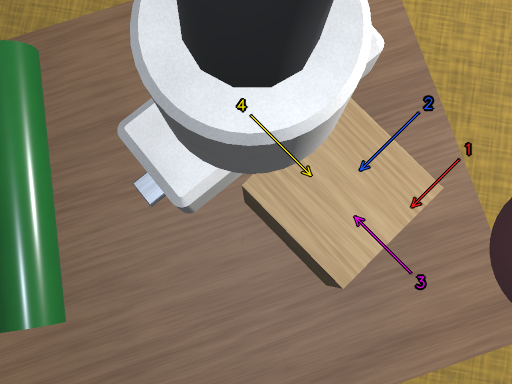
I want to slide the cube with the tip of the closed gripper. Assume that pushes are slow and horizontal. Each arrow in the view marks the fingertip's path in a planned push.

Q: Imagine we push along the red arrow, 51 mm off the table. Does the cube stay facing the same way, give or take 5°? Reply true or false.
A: false

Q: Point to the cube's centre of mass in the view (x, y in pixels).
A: [333, 195]
